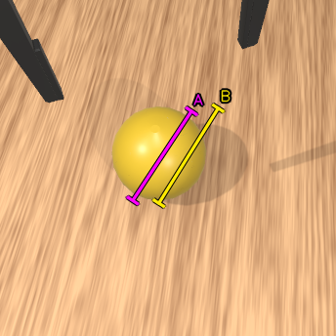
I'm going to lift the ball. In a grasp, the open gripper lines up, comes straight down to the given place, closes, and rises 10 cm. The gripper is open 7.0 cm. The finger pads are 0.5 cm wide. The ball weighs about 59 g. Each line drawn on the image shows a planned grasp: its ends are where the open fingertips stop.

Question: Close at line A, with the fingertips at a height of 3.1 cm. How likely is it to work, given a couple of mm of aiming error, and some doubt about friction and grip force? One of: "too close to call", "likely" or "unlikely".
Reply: likely
